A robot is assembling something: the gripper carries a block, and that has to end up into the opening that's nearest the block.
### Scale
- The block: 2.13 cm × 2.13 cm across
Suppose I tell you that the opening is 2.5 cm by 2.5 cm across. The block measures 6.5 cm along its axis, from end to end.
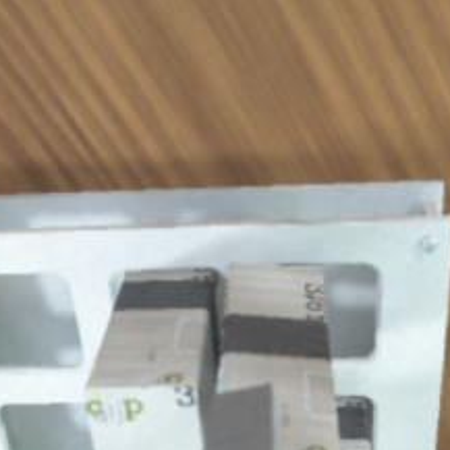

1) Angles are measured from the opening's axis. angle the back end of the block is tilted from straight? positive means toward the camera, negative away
-4°
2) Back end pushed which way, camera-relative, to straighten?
Toward the camera.
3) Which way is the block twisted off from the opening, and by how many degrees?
Clockwise, 8°
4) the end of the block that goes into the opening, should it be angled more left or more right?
right
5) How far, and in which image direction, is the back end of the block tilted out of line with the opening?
2° to the right
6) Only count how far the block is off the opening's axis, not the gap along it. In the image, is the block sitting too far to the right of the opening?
No
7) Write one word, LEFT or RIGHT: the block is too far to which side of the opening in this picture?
LEFT
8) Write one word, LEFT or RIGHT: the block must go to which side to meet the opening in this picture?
RIGHT
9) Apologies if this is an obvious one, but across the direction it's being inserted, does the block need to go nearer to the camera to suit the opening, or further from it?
further
